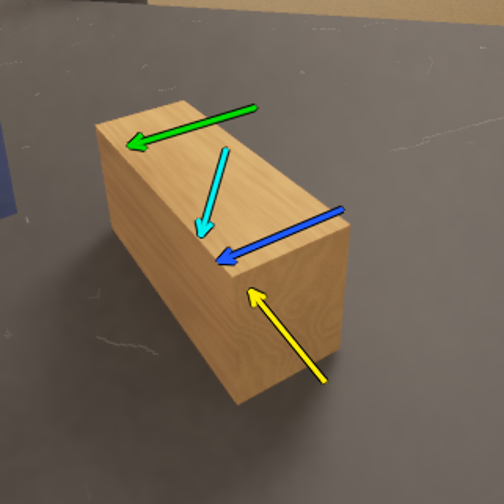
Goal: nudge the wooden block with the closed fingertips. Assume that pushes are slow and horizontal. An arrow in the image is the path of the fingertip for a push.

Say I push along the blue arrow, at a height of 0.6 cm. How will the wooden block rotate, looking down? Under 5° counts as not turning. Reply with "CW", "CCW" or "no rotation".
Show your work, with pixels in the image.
The push goes from [341, 209] to [220, 260].
In the image, it goes mostly left.
The center of mass is at [206, 226]. Projected to the push's height, it's at [208, 265].
The push's line passes through the center of mass.
Pushing left, through the center of mass, slides it with almost no turn.
Answer: no rotation
